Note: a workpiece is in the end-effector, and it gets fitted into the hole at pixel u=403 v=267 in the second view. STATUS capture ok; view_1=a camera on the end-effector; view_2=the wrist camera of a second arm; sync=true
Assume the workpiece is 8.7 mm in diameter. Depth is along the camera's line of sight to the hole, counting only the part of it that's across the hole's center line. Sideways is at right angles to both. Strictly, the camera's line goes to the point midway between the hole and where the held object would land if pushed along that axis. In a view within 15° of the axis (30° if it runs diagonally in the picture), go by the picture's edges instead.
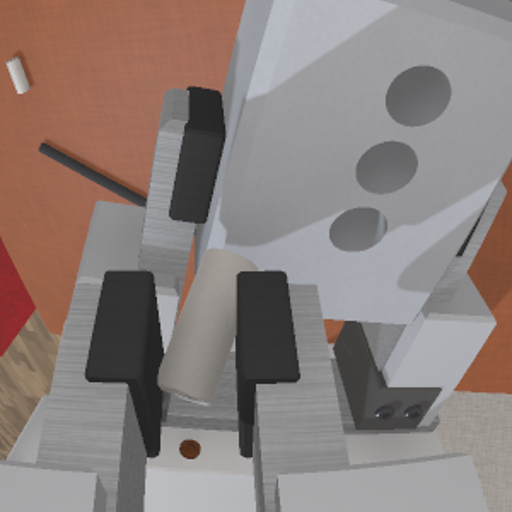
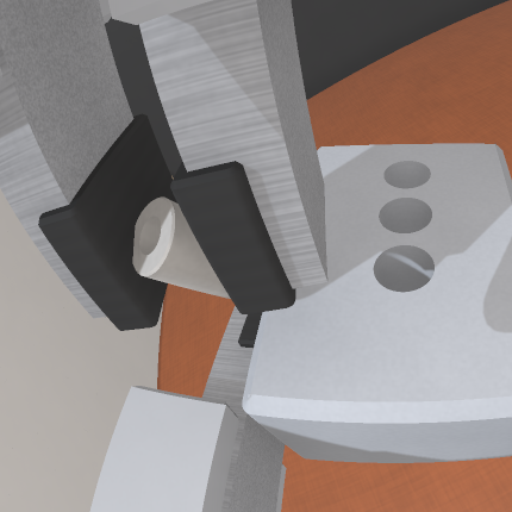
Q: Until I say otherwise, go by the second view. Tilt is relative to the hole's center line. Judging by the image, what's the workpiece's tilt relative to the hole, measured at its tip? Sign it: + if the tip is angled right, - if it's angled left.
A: 24°
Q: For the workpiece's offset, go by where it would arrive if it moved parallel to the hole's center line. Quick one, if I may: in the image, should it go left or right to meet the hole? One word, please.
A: right
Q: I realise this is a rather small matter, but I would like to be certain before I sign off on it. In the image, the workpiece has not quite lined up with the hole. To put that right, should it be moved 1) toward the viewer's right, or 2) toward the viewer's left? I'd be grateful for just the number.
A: 1
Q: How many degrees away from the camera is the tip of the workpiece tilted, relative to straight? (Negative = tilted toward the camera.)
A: 21°
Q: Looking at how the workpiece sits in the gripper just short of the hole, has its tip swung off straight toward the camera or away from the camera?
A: Its tip has swung 21° away from the camera.
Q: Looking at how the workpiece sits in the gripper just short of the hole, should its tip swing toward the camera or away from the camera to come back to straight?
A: Its tip should swing 21° toward the camera.
